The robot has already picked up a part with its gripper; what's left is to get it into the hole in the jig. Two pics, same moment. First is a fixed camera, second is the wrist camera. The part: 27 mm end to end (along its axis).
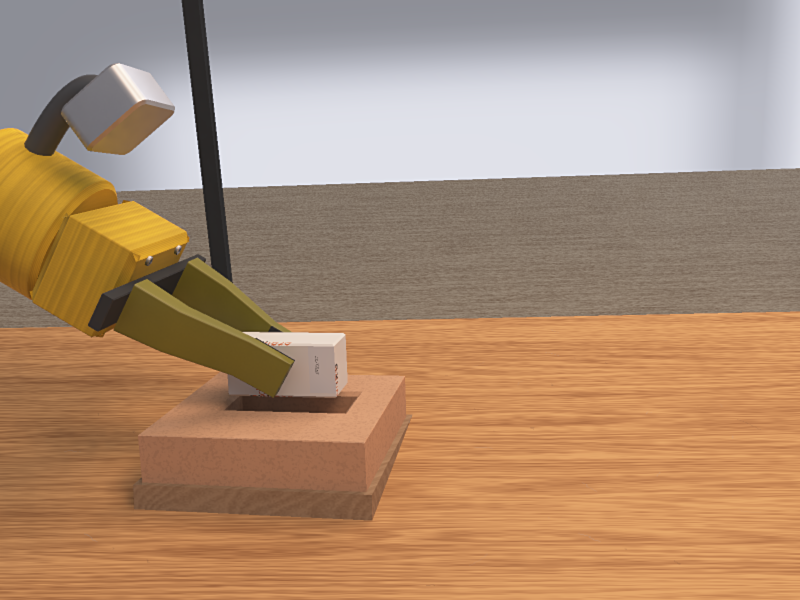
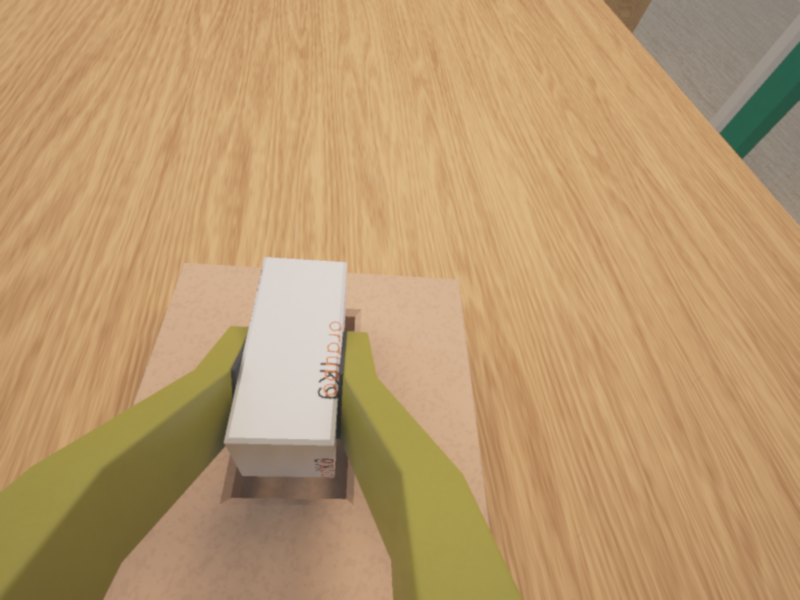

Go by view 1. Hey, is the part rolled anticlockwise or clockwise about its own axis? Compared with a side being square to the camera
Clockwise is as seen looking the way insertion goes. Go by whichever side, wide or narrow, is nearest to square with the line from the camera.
Clockwise
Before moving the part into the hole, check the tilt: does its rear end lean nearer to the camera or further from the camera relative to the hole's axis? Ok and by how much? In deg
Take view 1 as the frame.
0 degrees
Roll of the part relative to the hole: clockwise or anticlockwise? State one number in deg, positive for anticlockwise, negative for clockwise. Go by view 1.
0
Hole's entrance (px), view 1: (290, 400)
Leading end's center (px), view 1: (289, 390)
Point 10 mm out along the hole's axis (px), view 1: (289, 381)
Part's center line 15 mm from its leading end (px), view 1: (287, 360)
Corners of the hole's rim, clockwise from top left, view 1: (220, 408), (241, 390), (357, 392), (343, 412)
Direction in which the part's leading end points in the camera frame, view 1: [0.03, 0.98, 0.20]
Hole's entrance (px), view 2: (301, 391)
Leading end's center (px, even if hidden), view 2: (300, 384)
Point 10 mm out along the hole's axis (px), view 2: (299, 376)
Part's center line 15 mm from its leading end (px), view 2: (297, 359)
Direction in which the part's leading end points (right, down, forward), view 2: [-0.11, 0.60, 0.79]
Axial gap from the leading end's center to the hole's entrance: 5.5 mm
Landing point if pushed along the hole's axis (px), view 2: (301, 392)
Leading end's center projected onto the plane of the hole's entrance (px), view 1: (289, 400)
